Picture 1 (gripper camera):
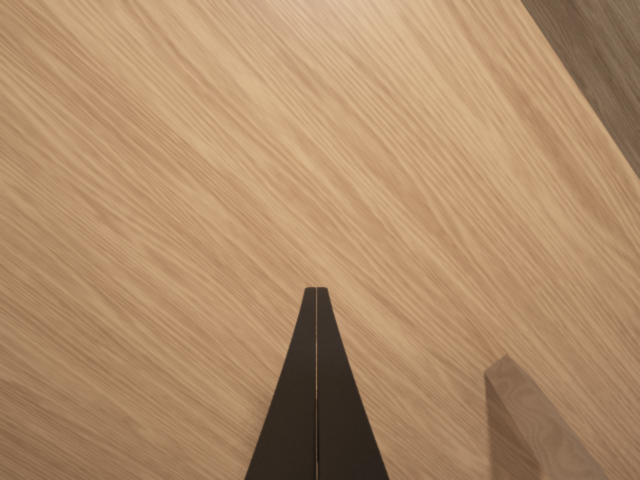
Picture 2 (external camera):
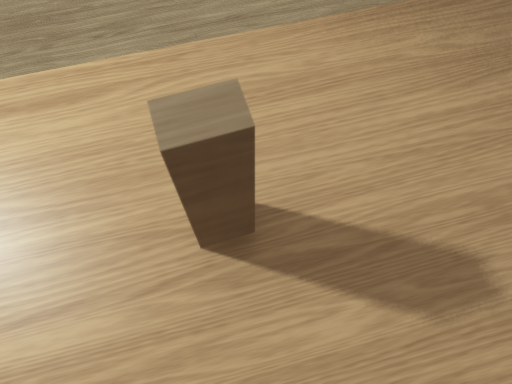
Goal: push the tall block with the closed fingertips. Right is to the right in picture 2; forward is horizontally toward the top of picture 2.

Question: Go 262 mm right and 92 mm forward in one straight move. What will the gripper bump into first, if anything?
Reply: Nothing
